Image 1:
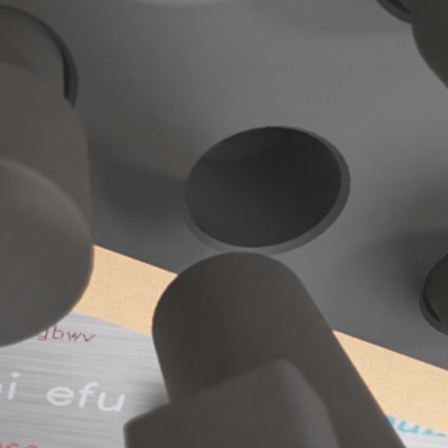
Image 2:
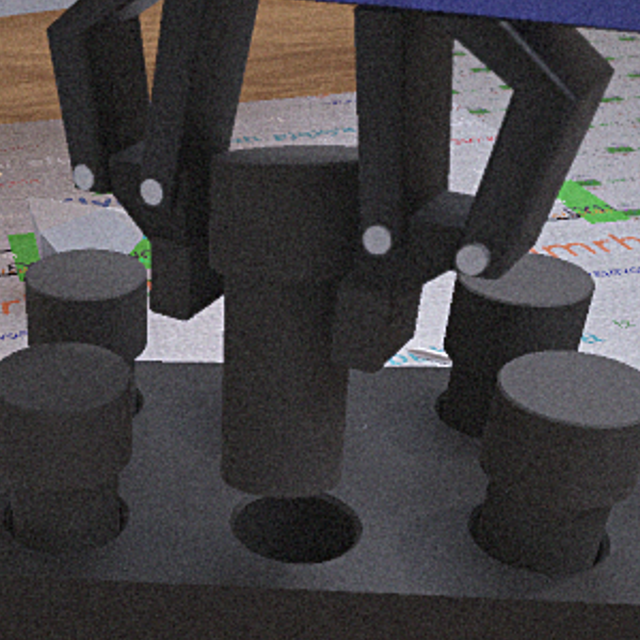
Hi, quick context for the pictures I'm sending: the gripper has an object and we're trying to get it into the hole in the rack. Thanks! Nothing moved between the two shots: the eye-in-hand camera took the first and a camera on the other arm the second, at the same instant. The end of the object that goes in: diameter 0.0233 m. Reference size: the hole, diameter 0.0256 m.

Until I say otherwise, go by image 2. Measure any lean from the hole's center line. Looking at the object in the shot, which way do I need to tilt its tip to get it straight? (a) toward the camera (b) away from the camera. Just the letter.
b
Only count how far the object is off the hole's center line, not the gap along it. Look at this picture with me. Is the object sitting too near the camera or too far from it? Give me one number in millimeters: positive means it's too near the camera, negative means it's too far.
+10.5 mm
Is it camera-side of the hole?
Yes.
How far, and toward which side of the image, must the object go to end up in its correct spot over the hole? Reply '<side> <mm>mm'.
right 4.0mm
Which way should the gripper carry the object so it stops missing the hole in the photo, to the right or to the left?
It should carry it to the right.
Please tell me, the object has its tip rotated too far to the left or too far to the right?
Too far to the right.
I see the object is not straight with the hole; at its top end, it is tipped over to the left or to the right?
It is tipped to the left.
